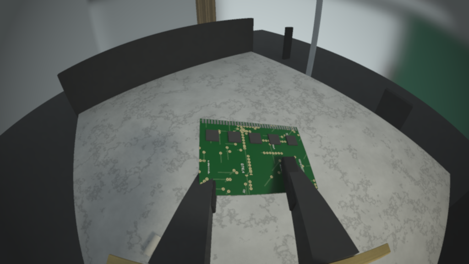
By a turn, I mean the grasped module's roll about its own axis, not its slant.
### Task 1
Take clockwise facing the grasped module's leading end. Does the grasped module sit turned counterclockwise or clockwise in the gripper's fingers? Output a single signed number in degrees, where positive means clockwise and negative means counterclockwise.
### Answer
-13.5

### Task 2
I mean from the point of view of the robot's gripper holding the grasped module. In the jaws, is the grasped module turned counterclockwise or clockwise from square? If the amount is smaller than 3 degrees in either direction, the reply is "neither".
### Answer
clockwise

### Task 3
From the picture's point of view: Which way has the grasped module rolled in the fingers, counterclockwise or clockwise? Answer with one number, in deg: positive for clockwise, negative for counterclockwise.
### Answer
13.5
